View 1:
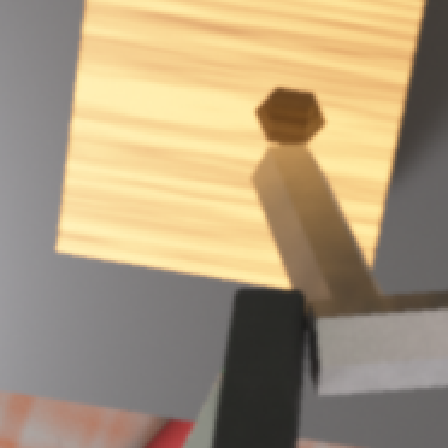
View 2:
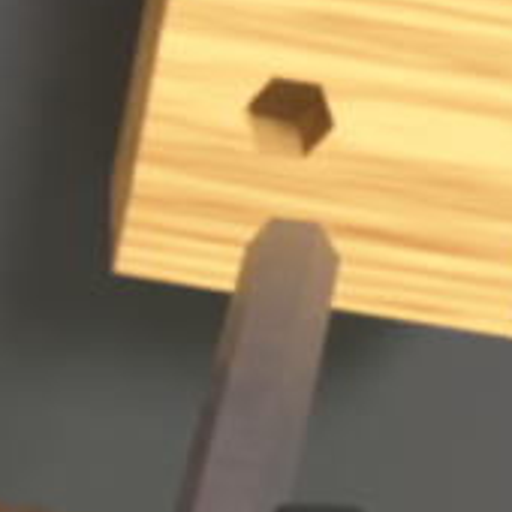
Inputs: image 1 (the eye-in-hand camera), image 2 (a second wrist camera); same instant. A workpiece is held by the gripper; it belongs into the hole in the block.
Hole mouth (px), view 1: [290, 117]
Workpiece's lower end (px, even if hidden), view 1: [287, 174]
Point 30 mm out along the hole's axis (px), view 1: [275, 231]
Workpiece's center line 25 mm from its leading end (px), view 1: [317, 244]
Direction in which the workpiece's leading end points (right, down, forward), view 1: [-0.14, -0.24, 0.96]
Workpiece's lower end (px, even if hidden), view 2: [293, 249]
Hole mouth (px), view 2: [288, 118]
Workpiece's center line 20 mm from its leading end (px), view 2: [263, 373]
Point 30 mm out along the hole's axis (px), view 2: [311, 233]
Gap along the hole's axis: 23.8 mm
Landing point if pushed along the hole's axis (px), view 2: [276, 157]
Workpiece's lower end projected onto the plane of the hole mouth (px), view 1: [297, 87]
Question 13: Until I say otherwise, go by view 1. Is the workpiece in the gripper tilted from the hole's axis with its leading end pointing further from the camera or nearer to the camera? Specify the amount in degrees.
12 degrees further
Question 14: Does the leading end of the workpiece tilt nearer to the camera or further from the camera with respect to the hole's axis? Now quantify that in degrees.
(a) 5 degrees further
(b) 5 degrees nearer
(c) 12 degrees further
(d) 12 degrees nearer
c
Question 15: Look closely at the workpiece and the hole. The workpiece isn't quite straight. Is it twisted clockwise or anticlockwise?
anticlockwise
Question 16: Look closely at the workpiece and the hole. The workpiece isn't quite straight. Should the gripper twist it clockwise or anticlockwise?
clockwise
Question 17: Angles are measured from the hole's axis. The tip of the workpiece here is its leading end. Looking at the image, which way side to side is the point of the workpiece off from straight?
Left
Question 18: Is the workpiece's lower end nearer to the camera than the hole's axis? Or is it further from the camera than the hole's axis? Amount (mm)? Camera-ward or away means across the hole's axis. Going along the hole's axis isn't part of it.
4.6 mm nearer
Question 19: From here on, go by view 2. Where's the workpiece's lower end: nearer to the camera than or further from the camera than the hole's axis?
Further
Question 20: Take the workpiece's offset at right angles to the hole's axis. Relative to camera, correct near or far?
Near
